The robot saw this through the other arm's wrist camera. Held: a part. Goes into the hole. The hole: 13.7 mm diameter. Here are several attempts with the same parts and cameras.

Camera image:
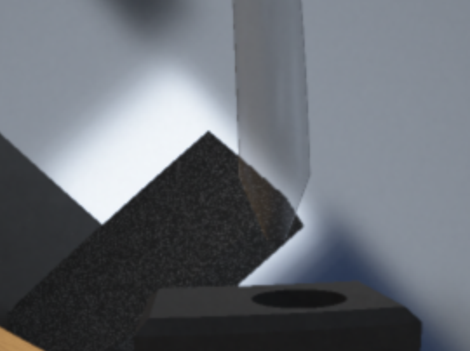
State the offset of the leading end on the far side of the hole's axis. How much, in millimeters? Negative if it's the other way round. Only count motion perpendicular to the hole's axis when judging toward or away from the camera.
0
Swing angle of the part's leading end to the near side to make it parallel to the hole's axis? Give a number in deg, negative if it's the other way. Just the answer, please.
0
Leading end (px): (276,240)
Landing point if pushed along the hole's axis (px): (276,298)

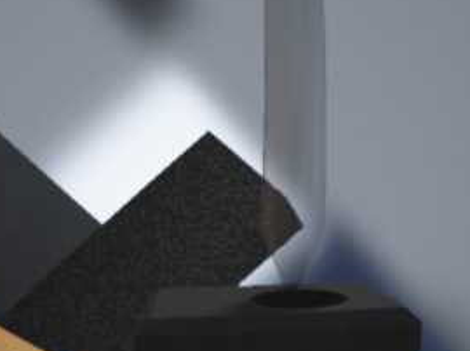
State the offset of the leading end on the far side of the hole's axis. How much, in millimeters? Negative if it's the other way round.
8
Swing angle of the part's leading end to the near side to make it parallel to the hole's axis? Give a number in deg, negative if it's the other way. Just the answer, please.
-6
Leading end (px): (291,286)
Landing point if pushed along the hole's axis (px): (291,288)

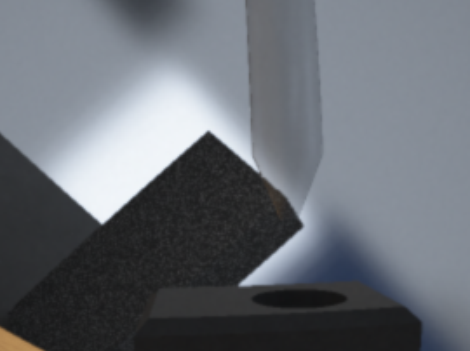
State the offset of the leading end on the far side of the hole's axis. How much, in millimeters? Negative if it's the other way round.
0
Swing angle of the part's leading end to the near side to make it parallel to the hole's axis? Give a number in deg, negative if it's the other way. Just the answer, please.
0
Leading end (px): (289,219)
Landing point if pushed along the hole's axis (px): (289,297)

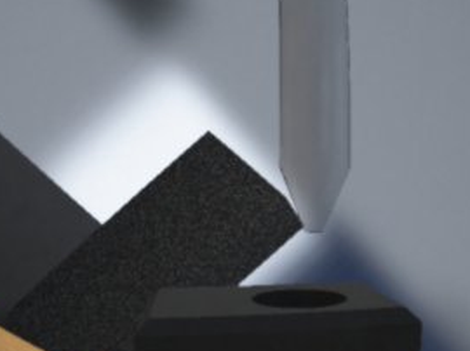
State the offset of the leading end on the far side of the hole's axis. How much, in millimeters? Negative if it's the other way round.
0
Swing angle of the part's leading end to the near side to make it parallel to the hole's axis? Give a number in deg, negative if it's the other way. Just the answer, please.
-1
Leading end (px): (313,232)
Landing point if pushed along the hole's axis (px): (313,298)

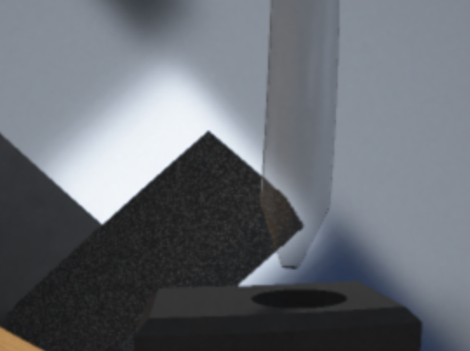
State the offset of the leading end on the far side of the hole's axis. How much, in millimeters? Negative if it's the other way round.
2
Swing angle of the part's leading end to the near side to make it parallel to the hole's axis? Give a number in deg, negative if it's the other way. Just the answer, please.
2
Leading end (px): (290,267)
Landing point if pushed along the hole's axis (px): (290,295)

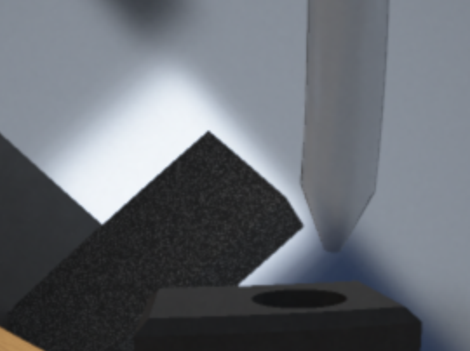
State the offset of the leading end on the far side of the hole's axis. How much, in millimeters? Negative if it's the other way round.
-1
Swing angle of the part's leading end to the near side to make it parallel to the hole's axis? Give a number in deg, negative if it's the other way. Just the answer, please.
18
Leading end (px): (332,248)
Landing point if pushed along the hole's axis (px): (331,299)

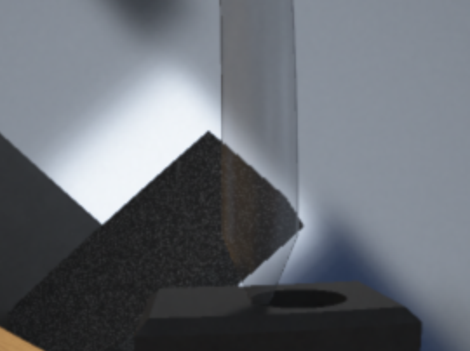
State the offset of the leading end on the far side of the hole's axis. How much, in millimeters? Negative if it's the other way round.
-5
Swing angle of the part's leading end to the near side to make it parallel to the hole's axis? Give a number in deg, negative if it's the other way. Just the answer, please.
0
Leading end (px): (259,302)
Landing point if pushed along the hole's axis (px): (259,305)

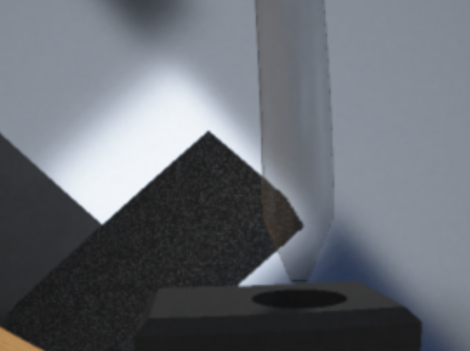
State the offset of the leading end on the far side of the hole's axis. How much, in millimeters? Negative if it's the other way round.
0
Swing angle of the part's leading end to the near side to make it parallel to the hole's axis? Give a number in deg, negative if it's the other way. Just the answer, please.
0
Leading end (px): (299,281)
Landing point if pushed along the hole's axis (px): (299,298)
